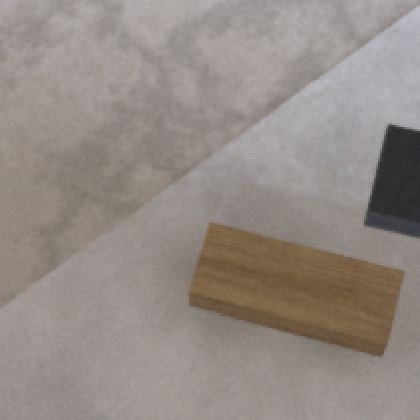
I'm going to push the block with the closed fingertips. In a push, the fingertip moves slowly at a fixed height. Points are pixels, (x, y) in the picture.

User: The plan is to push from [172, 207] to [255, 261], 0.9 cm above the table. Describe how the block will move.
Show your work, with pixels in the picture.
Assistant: In the picture, it goes mostly right.
The center of mass is at [295, 288].
The push's line passes through the center of mass.
Pushing right, through the center of mass, slides it with almost no turn.
Answer: It slides along with almost no turn.
